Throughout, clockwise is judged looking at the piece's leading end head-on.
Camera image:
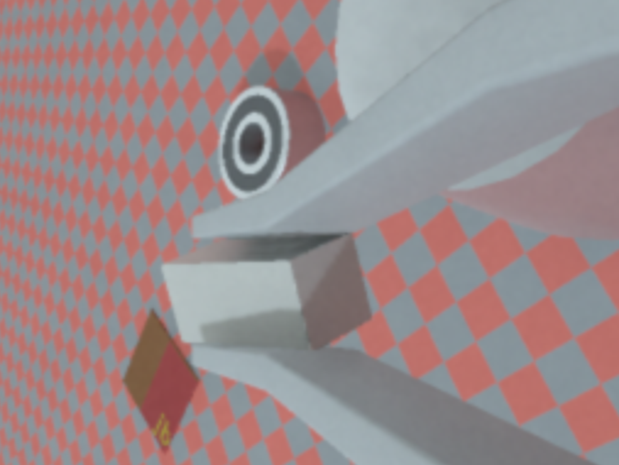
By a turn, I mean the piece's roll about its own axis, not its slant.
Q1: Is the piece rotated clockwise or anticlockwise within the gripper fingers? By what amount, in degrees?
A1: Clockwise, 20 degrees
